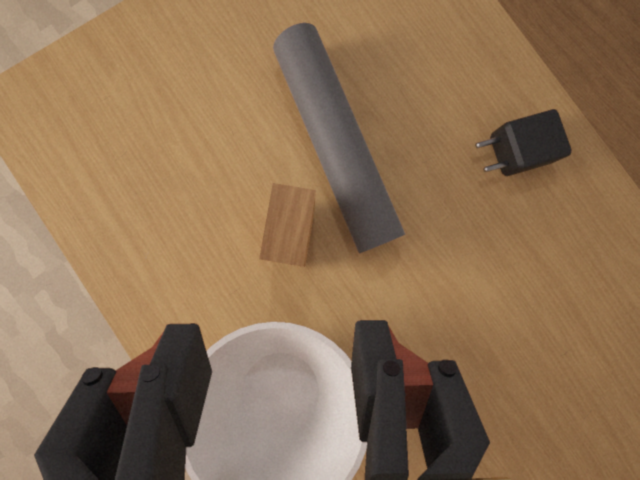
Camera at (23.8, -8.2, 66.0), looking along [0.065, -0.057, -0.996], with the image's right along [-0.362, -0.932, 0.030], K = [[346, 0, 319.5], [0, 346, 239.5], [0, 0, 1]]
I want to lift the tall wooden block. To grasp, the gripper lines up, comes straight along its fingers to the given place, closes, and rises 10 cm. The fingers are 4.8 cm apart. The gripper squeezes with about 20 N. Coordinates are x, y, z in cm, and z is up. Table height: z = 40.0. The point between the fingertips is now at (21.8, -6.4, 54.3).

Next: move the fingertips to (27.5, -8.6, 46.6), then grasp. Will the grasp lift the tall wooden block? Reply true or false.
true

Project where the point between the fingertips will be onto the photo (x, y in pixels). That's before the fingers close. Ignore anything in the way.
(291, 205)

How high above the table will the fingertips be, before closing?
6.6 cm
